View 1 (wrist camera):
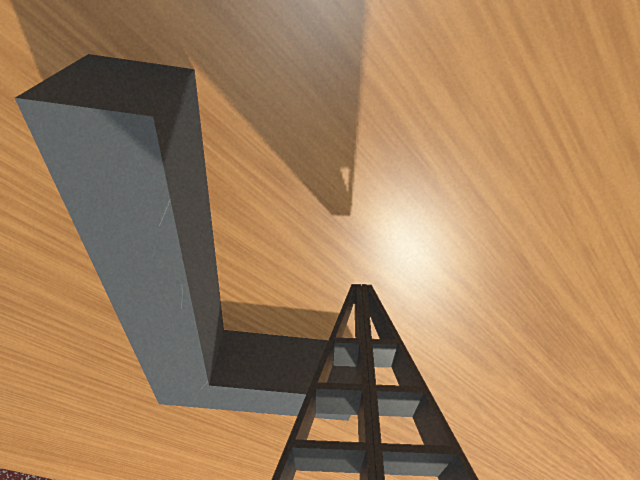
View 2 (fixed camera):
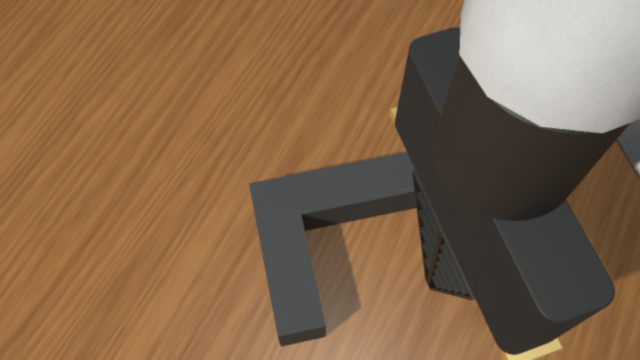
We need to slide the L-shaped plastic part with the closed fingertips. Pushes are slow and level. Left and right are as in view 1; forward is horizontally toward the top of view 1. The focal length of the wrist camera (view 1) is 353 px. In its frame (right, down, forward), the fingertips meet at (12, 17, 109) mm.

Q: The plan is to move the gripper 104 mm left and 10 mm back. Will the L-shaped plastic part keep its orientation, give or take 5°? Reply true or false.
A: false

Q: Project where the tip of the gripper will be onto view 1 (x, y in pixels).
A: (47, 302)

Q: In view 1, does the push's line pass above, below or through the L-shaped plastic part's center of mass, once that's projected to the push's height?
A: Above it
